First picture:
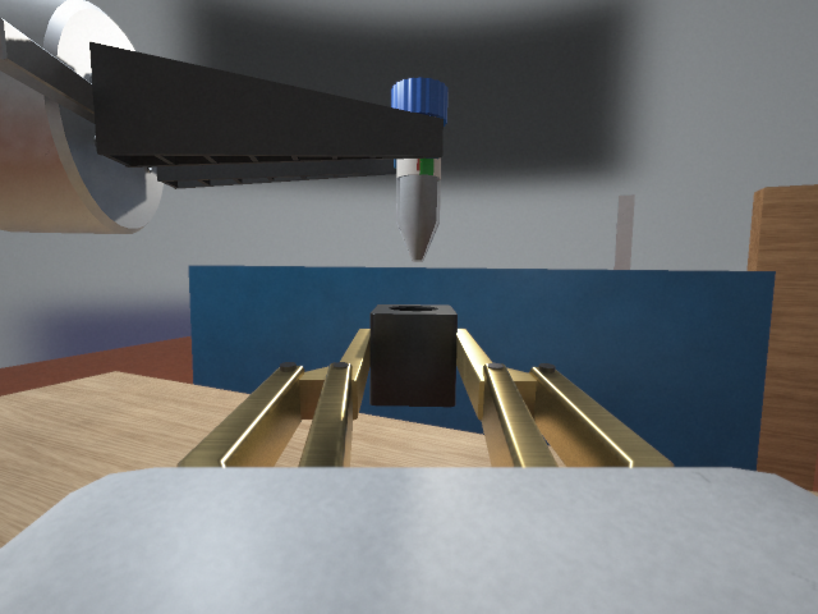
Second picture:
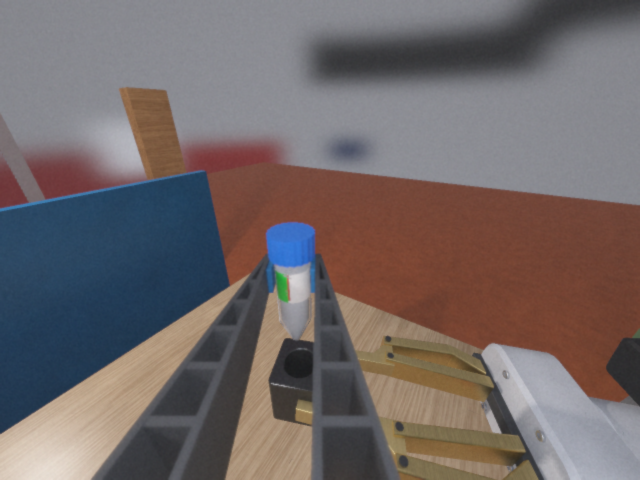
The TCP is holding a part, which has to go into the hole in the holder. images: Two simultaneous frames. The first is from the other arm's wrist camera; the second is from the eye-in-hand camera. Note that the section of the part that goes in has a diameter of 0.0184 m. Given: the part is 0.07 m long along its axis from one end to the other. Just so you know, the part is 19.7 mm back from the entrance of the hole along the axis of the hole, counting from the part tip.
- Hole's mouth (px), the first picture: (413,308)
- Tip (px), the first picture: (417,262)
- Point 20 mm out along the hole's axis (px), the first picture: (414,261)
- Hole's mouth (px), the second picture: (300,362)
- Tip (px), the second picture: (296,337)
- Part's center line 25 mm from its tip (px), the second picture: (294,305)
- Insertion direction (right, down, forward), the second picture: [0.00, 0.89, 0.45]
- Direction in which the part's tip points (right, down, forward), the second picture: [0.00, 0.89, 0.45]
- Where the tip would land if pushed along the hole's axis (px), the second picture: (297,359)
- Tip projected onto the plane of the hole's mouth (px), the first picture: (416,307)
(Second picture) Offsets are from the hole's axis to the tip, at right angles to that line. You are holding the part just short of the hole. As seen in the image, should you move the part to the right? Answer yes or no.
Yes
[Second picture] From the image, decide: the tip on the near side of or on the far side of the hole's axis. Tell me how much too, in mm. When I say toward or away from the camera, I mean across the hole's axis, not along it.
2.0 mm to the far side
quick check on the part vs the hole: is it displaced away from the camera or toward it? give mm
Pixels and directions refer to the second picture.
away from the camera, 2.0 mm
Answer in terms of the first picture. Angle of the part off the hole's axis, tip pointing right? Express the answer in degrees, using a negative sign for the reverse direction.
0
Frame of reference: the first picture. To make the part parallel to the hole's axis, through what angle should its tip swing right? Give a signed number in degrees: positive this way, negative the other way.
0
